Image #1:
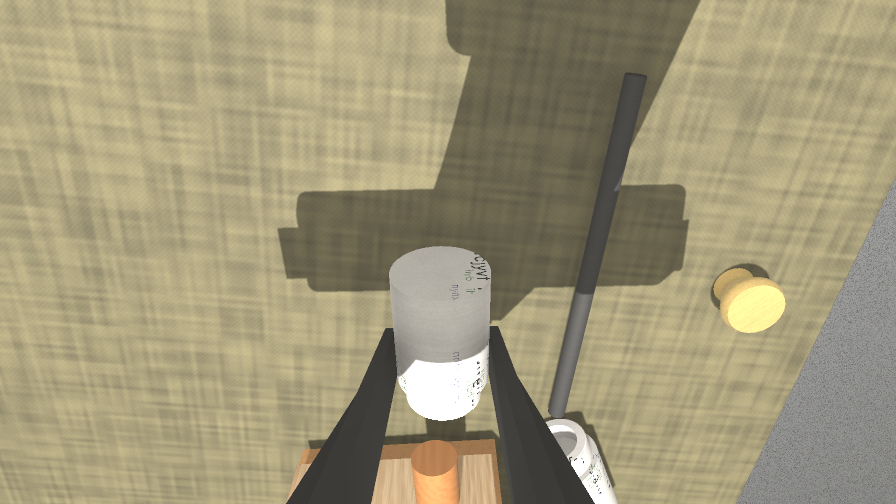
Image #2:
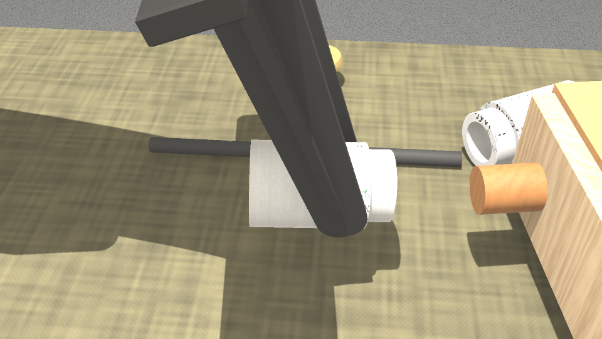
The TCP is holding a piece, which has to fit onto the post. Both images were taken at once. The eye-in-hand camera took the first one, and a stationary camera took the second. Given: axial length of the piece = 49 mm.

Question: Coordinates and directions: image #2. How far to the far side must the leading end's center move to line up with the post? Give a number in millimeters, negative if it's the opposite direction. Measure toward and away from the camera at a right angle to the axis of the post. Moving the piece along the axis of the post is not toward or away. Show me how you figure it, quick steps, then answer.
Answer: Image #2: leading end at [390, 185], post at [477, 190]
Image #1: leading end at [443, 392], post at [433, 457]
Let g be the gap along the axis, d the offset away from image #2's camera, and s the offset downward in image #2
s ≈ -3.3 mm
In image #2 it looks 29.2 mm out along the axis: 0.95 g + 0.3 d = 29.2
In image #1 it looks 5.5 mm across the axis (right is positive): 0.76 d - 0.64 s = 5.5
Solving: g = 29.3 mm, d = 4.5 mm
=> -4.5
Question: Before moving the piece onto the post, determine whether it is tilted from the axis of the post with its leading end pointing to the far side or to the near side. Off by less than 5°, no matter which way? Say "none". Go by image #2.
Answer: none
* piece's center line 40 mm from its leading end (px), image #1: [440, 295]
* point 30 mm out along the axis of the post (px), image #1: [427, 393]
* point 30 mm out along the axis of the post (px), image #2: [390, 195]
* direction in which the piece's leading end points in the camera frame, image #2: [1.00, 0.02, 0.05]
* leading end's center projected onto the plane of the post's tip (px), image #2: [472, 181]
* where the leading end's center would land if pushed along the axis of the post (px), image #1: [448, 454]
